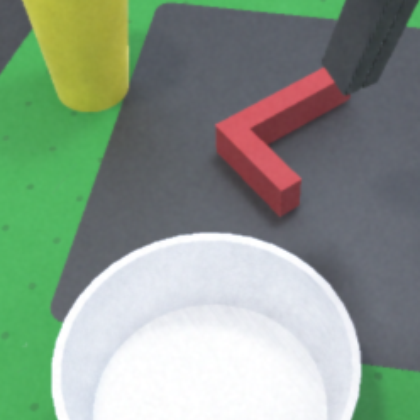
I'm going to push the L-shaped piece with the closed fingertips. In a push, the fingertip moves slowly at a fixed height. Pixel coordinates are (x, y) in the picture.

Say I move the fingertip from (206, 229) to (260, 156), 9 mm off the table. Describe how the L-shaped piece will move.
It slides along with almost no turn.
